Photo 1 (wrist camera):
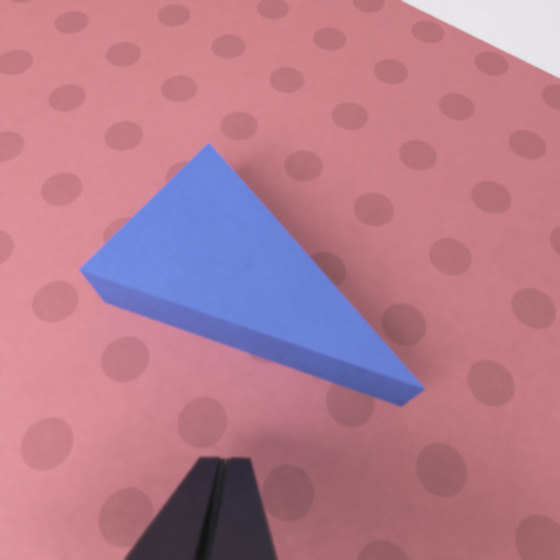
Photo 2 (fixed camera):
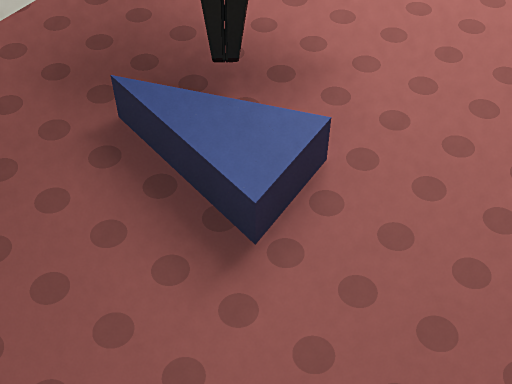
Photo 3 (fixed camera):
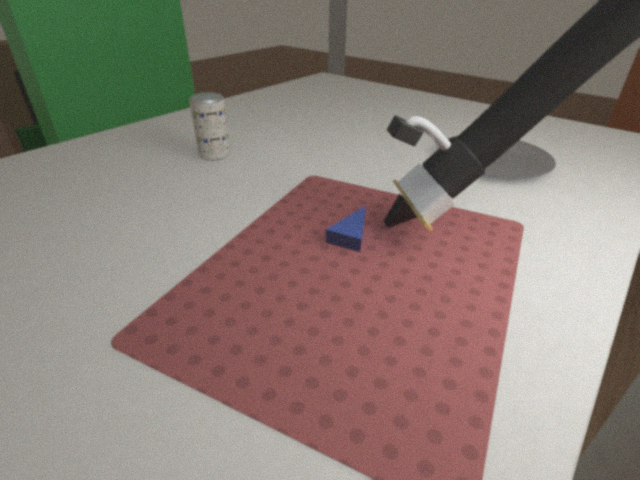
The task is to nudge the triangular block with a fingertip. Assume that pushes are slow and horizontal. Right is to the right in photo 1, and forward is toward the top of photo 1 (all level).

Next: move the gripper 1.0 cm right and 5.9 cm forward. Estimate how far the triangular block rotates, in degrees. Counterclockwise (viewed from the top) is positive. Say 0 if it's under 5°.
33
